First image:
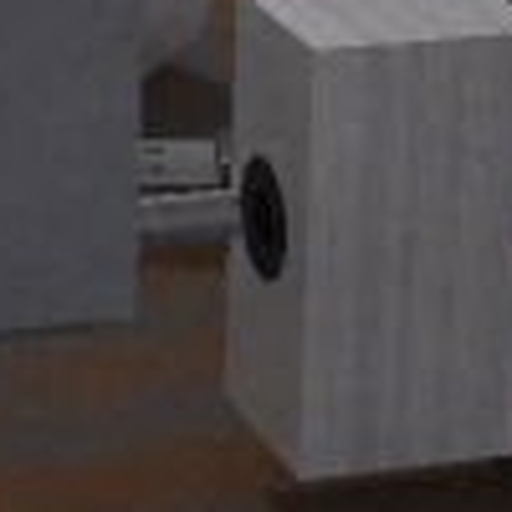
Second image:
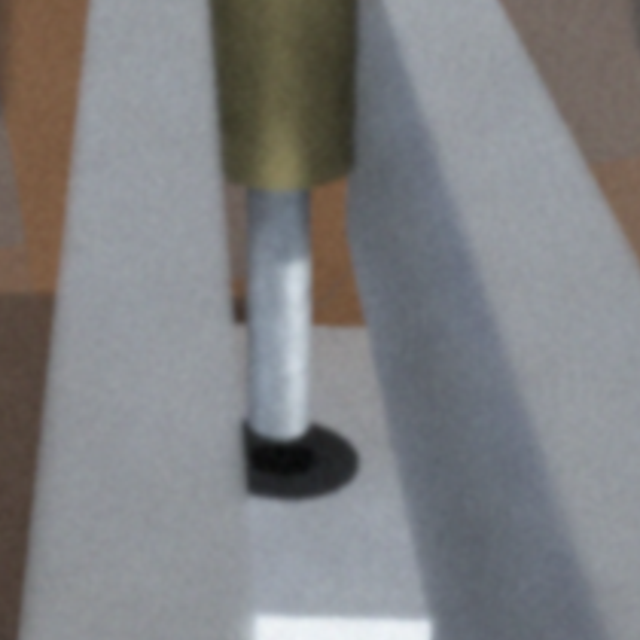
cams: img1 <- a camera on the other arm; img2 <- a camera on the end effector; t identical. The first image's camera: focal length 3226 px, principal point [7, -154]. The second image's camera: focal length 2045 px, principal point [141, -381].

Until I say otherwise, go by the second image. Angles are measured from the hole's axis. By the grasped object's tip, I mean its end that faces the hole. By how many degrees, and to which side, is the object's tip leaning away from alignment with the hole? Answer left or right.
2 degrees, right

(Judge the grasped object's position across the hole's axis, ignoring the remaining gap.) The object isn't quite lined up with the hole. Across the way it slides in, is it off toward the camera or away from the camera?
toward

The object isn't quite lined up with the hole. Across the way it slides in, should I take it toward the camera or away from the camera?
away
